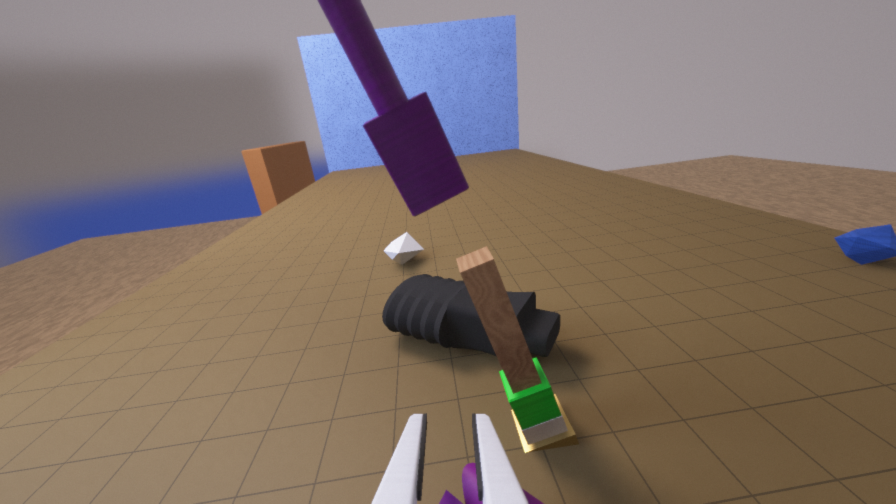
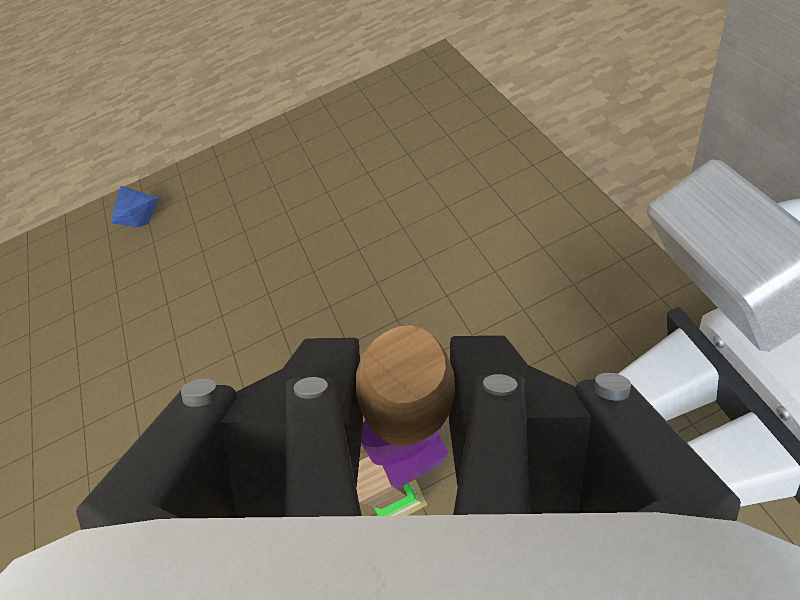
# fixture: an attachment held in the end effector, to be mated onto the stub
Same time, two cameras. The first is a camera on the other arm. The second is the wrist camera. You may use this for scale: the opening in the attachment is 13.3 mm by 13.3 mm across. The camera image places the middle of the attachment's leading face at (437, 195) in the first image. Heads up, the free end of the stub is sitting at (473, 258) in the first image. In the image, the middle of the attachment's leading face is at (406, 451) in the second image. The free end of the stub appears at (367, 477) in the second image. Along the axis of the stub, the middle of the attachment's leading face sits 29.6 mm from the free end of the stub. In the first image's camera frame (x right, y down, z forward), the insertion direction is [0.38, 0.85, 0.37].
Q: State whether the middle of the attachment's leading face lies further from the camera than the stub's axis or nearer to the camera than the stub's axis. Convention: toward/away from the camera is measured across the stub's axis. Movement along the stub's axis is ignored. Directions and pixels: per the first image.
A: nearer

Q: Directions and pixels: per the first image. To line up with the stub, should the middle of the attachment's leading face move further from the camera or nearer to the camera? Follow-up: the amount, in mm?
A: further, 16.7 mm

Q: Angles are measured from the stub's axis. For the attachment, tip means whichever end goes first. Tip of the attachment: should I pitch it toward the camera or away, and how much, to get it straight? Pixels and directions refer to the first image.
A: Toward, 4°

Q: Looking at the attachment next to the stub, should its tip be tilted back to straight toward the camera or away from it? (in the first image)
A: Its tip should be tilted back toward the camera.

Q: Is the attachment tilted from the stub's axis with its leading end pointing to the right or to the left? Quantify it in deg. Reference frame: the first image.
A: right, 3°

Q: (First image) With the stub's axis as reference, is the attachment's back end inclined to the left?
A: yes

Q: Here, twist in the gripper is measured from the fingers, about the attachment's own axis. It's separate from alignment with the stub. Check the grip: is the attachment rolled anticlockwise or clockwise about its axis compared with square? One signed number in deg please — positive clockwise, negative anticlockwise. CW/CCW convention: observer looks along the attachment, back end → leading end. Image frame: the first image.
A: -28

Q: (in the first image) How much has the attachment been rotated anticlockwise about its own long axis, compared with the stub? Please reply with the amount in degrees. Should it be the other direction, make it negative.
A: 4
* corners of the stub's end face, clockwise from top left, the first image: (456, 258), (486, 246), (493, 258), (459, 272)
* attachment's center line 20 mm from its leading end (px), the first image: (402, 126)
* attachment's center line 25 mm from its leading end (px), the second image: (406, 441)
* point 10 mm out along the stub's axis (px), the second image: (362, 474)
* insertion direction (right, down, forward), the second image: [0.11, 0.36, 0.93]
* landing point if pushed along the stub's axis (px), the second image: (414, 462)
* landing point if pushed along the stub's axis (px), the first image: (474, 282)

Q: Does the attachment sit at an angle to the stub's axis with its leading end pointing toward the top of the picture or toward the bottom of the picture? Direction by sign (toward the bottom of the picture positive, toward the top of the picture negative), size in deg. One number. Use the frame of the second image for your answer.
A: -1
